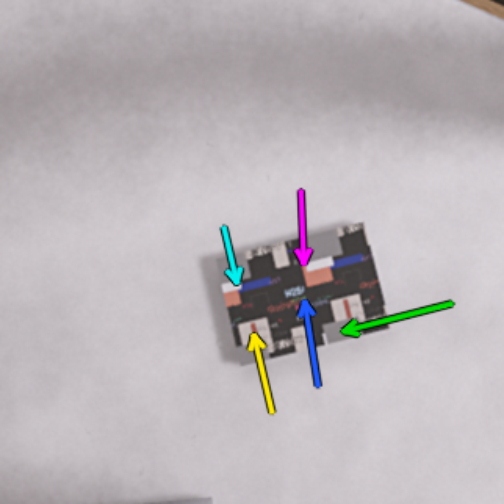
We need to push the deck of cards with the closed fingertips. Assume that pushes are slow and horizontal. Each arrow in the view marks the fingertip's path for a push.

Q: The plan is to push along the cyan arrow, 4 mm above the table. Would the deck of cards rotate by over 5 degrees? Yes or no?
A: Yes

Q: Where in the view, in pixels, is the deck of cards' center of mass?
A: (303, 293)

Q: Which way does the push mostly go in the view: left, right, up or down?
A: down
